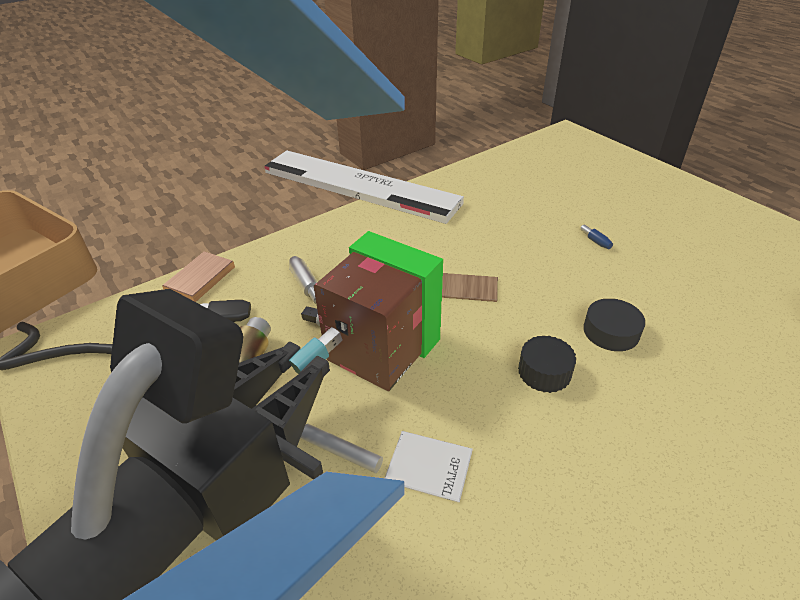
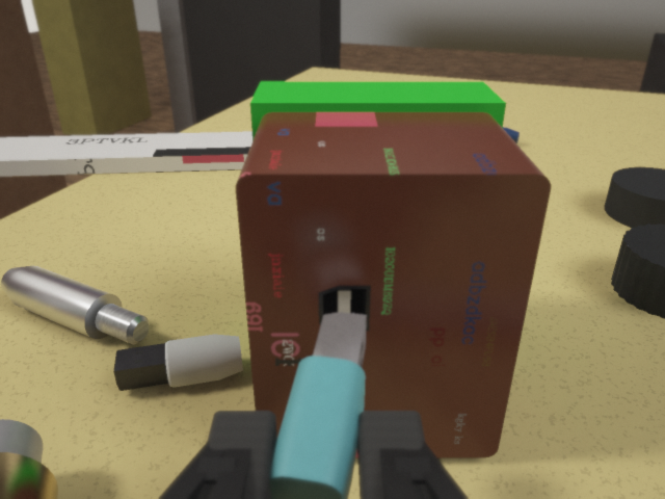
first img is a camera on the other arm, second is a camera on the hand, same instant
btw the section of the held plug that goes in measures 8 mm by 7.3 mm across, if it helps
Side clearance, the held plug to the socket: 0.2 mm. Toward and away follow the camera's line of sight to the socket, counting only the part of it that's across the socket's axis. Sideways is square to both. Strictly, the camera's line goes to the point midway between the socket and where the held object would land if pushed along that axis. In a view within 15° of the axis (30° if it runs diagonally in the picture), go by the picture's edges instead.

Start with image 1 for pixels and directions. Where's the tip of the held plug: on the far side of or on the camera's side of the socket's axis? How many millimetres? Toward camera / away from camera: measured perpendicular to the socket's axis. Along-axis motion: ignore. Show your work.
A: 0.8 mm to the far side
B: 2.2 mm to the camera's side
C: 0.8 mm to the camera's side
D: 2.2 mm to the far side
Image 1: leading end at (337, 333), socket at (341, 327)
Image 2: leading end at (345, 327), socket at (344, 308)
Let g be the gap along the axis, d the offset away from image 1's camera, and s the offset downward in image 1
s ≈ 0.6 mm
In image 1 it looks 4.2 mm out along the axis: 0.85 g + 0.52 d = 4.2
In image 2 it looks 0.0 mm across the axis (right is positive): -0.6 d + 0.8 s = 0.0
Solving: g = 4.5 mm, d = 0.8 mm
Final answer: A
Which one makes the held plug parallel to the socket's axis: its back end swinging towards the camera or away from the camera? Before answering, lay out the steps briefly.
If it were straight, the held plug would be seen about 59° from end-on
It's seen about 74° from end-on
Its back end leans 74 - 59 = 15° away from the camera, so its leading end points towards the camera
Final answer: towards
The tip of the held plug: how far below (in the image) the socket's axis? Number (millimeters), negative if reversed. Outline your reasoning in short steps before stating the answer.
Leading end at (337, 333), socket at (341, 327)
Gap along the axis ≈ 4.5 mm
Pushed straight in, it lands at (341, 328)
Its miss has a component of 1.0 px down in the image
Scale that way ≈ 1.71 px/mm
Offset = 1.0 / 1.71 = 0.6 mm
Final answer: 0.6
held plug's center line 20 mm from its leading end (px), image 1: (311, 355)
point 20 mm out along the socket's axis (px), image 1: (319, 348)
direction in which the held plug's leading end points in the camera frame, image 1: [0.68, -0.62, 0.39]
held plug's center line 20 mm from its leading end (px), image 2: (322, 428)
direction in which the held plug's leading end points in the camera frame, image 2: [0.18, -0.63, 0.75]
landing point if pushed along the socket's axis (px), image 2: (344, 312)
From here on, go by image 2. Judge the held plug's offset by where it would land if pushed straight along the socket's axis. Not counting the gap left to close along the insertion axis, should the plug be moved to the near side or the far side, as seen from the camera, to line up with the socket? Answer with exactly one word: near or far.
near
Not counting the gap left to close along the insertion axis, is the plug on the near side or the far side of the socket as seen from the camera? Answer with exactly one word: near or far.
far
